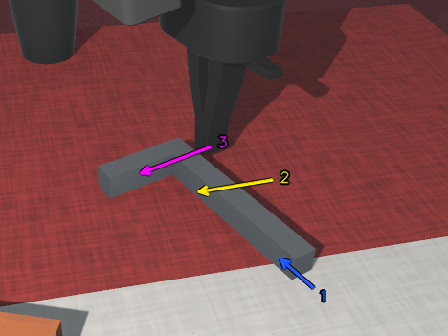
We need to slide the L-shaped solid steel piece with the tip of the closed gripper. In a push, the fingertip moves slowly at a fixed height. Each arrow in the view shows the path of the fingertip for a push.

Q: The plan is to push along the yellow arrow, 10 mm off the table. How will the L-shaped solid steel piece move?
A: It slides along with almost no turn.
